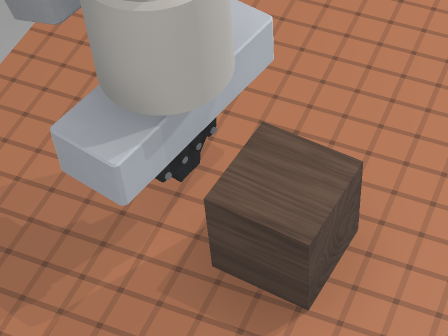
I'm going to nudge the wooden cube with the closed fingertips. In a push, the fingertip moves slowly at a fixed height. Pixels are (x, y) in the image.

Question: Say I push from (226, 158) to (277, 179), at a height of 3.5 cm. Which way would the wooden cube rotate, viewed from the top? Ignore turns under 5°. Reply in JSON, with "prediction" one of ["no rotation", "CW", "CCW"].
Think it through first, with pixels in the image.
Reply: In the image, it goes mostly right.
The center of mass is at (285, 215).
The push's line passes above the center of mass.
Pushing right, above the center of mass, turns it clockwise.
Answer: {"prediction": "CW"}
